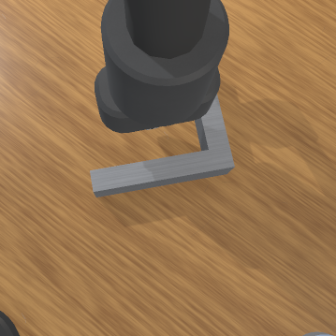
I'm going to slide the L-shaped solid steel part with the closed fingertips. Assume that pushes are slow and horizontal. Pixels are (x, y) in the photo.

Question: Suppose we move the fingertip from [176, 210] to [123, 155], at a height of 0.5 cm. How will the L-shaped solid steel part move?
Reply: It slides, and turns clockwise by about 30° (seen from above).
